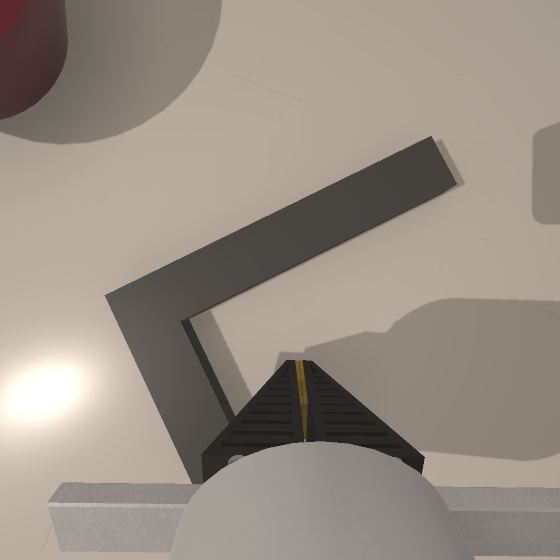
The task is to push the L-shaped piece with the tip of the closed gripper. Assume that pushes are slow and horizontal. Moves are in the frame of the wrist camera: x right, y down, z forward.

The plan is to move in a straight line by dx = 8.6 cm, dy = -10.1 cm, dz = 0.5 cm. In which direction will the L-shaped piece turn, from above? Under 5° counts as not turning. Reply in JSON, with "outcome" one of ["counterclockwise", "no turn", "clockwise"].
{"outcome": "no turn"}
